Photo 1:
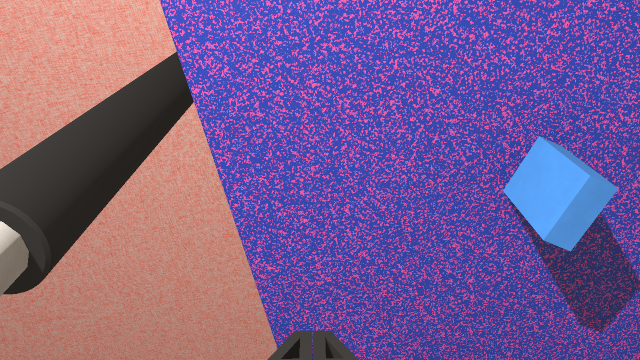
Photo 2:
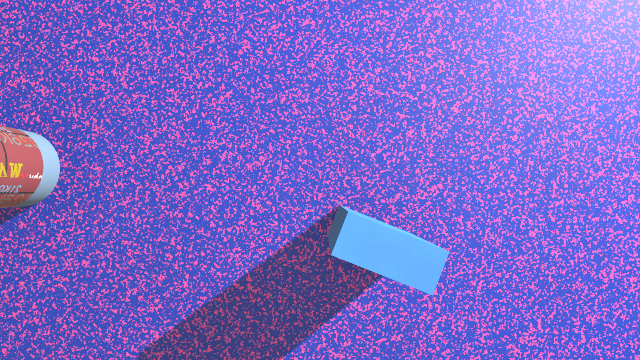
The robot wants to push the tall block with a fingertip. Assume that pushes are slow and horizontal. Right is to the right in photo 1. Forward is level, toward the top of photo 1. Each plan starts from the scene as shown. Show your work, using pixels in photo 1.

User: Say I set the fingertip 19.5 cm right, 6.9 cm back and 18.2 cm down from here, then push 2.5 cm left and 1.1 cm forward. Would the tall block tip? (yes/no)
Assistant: Center of mass: [553, 189]
Path: [611, 226] to [576, 212]
The push is 7.1 cm up, and the edge of the base is 1.1 cm past the center of mass.
Tipping takes table friction over about 0.2, and most tables have more.
Answer: yes

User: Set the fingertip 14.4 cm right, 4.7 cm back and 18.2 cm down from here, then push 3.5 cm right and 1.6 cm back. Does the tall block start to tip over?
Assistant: Center of mass: [553, 189]
Path: [539, 196] to [588, 217]
The push is 7.0 cm up, and the edge of the base is 1.1 cm past the center of mass.
Tipping takes table friction over about 0.2, and most tables have more.
Answer: Yes
